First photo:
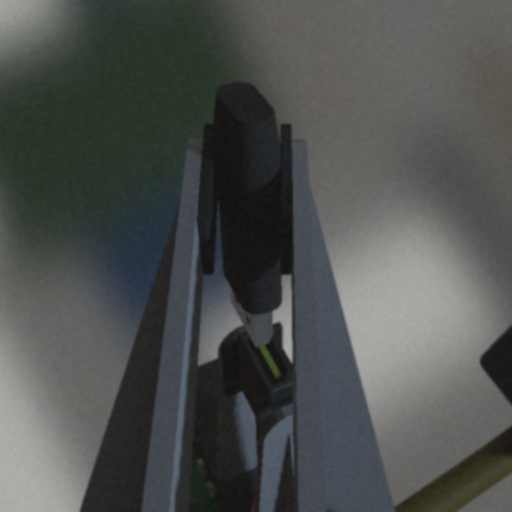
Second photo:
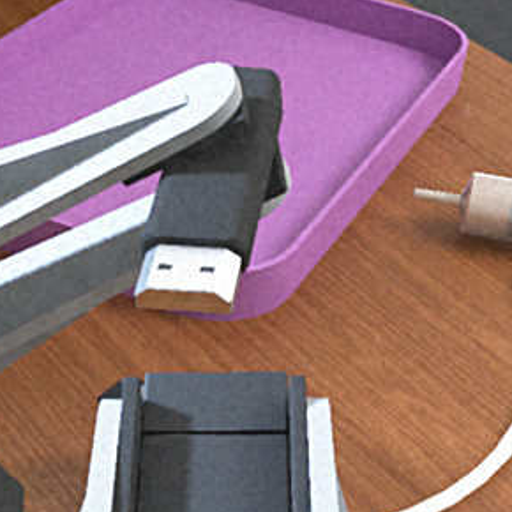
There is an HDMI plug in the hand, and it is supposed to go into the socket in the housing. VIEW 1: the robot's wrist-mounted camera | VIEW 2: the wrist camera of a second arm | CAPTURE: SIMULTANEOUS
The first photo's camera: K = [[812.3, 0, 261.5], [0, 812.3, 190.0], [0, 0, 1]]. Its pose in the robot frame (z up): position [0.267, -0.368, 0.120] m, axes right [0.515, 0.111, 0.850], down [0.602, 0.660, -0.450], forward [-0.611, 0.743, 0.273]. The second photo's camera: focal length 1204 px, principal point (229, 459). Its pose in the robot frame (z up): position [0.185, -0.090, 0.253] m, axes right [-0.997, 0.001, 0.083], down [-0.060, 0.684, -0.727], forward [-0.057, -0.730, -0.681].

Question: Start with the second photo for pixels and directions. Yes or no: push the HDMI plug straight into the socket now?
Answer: No. Swing the HDMI plug's tail end 9 deg left and 4 deg away from the camera, pivoting on its tip. Twist it 3 deg counterclockwise, as seen from its tail end. Shift the HDMI plug 5 mm right and 6 mm towards the camera. Then push it straight in.
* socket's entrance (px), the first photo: (268, 355)
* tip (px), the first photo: (253, 321)
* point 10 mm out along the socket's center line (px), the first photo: (267, 330)
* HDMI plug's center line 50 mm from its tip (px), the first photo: (244, 102)
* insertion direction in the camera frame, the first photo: [0.01, 0.71, 0.71]
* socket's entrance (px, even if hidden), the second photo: (217, 392)
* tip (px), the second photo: (182, 300)
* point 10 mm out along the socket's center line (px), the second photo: (218, 337)
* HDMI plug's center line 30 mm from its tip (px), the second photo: (218, 163)
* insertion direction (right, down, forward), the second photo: [-0.01, 0.76, -0.65]
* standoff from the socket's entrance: 24 mm
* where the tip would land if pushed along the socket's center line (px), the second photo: (175, 423)
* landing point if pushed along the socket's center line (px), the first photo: (255, 384)

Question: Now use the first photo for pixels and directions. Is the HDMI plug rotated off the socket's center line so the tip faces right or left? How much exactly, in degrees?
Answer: 0 deg
